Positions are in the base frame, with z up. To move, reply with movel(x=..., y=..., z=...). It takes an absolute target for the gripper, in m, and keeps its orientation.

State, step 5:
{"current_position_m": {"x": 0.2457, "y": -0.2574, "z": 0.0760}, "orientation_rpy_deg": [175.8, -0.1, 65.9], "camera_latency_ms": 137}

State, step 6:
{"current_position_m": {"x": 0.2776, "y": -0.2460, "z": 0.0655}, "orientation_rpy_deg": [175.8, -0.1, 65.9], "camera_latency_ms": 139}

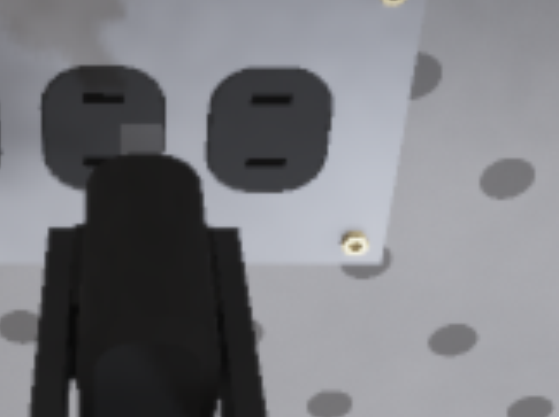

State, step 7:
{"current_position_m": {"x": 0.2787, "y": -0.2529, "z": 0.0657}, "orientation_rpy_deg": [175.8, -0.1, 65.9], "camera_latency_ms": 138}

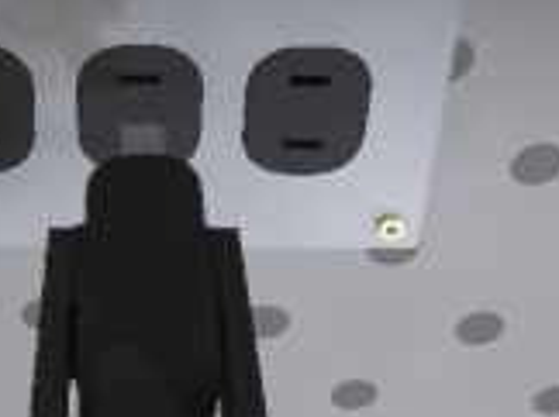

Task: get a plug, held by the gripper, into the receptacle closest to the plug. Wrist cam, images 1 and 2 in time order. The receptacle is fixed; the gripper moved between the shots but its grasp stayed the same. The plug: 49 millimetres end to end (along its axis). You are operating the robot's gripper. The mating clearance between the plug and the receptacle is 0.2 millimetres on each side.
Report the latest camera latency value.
138 ms

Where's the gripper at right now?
{"x": 0.2787, "y": -0.2529, "z": 0.0657}

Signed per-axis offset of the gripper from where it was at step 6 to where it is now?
{"x": 0.0011, "y": -0.0069, "z": 0.0002}
